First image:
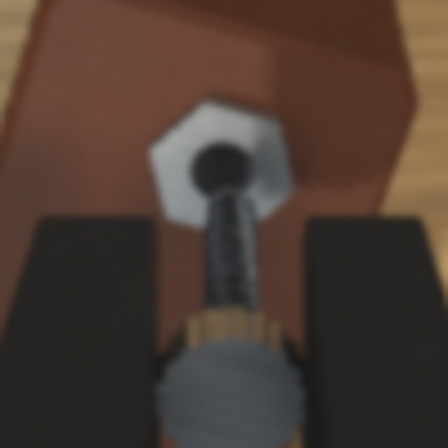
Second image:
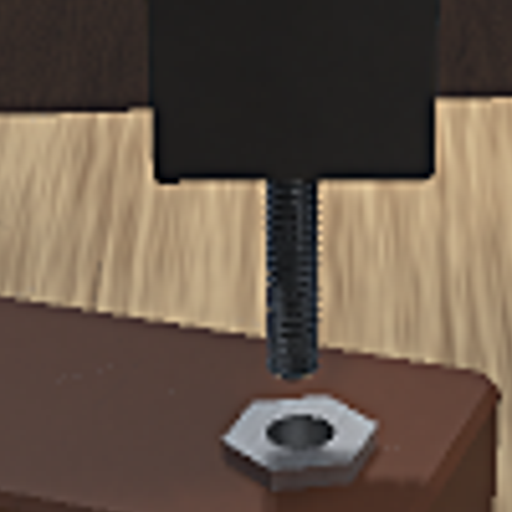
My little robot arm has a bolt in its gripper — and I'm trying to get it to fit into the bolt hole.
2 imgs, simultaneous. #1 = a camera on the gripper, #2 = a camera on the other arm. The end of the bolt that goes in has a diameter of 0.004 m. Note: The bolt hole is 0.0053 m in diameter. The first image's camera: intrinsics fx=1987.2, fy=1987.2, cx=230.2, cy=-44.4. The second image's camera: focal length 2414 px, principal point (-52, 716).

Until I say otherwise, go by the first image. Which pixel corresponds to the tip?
(230, 210)
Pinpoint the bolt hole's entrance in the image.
(222, 171)
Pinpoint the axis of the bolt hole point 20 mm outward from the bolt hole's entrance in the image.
(221, 294)
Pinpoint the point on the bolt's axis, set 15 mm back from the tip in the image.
(230, 307)
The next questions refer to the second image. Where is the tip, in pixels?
(292, 369)
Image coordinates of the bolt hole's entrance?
(300, 432)
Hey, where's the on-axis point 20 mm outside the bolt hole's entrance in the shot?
(299, 192)
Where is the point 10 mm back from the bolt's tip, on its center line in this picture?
(292, 248)
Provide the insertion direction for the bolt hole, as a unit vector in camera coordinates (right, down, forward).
[0.09, 0.80, 0.60]
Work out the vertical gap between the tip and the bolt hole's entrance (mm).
5.9
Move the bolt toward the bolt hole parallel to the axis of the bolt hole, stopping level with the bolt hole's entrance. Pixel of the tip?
(293, 436)
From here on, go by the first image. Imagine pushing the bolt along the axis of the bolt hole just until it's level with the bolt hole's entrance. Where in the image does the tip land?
(230, 177)
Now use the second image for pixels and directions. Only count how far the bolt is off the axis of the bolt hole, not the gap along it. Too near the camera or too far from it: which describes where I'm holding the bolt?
Too near the camera.
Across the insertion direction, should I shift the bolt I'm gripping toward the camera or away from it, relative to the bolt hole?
I should shift it away from the camera.
